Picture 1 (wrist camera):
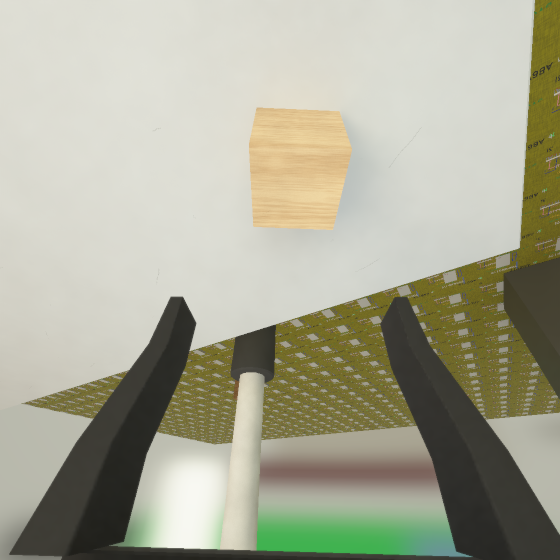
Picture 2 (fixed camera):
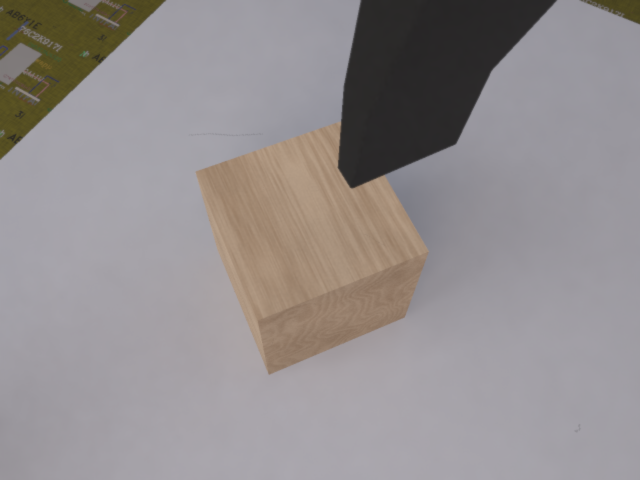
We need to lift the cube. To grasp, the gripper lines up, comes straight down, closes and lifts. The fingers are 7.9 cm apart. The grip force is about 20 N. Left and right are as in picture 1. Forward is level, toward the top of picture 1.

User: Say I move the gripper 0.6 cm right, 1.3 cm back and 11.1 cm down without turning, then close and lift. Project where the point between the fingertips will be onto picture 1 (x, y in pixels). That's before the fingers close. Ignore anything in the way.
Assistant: [295, 188]

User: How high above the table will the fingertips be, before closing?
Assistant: 4.3 cm

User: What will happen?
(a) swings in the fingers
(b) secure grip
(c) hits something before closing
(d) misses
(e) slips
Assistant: b
